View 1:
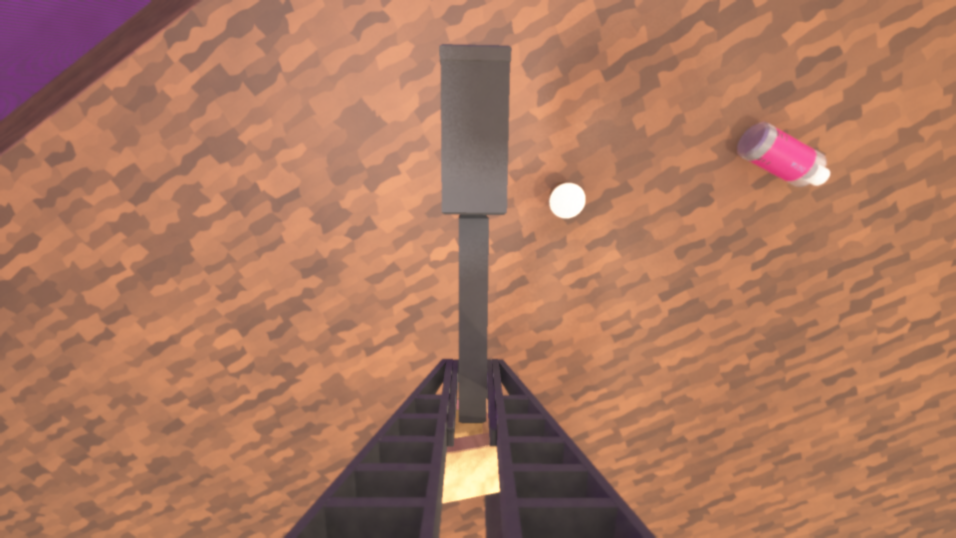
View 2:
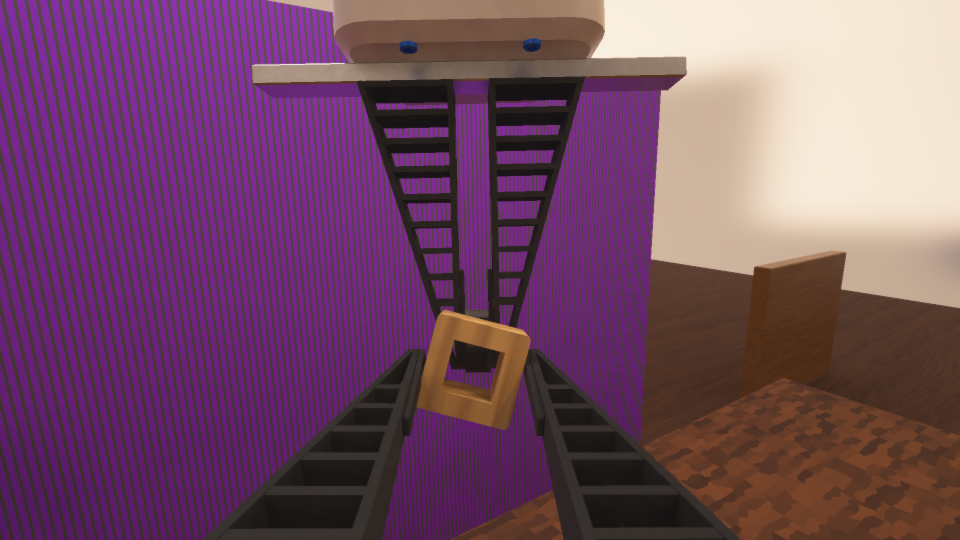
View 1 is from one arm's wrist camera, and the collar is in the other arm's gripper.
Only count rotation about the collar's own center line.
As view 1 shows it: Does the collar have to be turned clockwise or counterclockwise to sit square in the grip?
Clockwise
